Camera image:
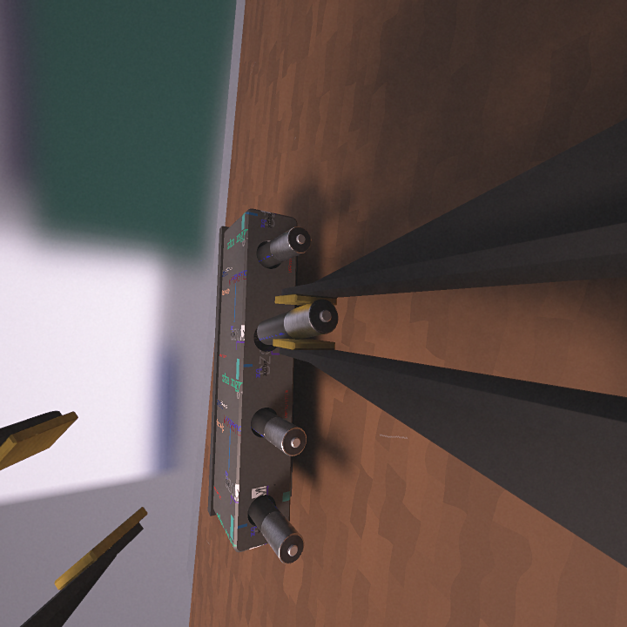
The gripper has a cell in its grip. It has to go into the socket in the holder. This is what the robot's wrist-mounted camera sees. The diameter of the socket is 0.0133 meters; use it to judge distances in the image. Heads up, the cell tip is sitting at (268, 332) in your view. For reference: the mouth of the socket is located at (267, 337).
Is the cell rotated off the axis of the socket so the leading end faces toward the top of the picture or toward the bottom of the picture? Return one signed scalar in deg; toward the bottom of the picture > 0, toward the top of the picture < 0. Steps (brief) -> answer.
Leading end at (268, 332)
30 mm back along its center line: (302, 322)
If it were straight, that would be at (303, 332)
The difference has a component of 10.2 px toward the top of the picture
At about 3.02 px/mm, that's 10.2 / 3.02 = 3.4 mm
Its back end leans asin(3.4 / 30) = 7° that way, so its leading end points toward the bottom of the picture
Answer: 7
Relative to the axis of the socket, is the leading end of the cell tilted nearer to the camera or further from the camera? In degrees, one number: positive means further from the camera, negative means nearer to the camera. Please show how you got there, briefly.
Leading end at (268, 332)
30 mm back along its center line: (302, 322)
If it were straight, that would be at (303, 332)
The difference has a component of 0.8 px nearer to the camera
At about 2.67 px/mm, that's 0.8 / 2.67 = 0.3 mm
Its back end leans asin(0.3 / 30) = 1° that way, so its leading end points further from the camera
Answer: 1
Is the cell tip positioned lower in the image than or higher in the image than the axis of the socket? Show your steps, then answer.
Leading end at (268, 332), socket at (267, 337)
Gap along the axis ≈ 15.8 mm
Pushed straight in, it lands at (255, 331)
Its miss has a component of 4.9 px toward the top of the picture
Scale that way ≈ 2.21 px/mm
Offset = 4.9 / 2.21 = 2.2 mm
Answer: Higher
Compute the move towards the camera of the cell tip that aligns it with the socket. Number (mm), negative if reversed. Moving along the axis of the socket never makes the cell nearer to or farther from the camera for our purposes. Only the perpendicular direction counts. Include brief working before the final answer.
Leading end at (268, 332), socket at (267, 337)
Gap along the axis ≈ 15.8 mm
Pushed straight in, it lands at (255, 331)
Its miss has a component of 12.2 px nearer to the camera
Scale that way ≈ 2.08 px/mm
Offset = 12.2 / 2.08 = 5.9 mm
Answer: -5.9
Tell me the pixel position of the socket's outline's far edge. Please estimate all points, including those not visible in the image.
(280, 337)
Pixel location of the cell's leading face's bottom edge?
(268, 344)
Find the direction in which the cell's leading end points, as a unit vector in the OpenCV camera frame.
[-0.49, 0.16, 0.86]
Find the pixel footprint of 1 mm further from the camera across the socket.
2.0
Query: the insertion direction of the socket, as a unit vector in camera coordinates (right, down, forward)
[-0.50, 0.04, 0.87]
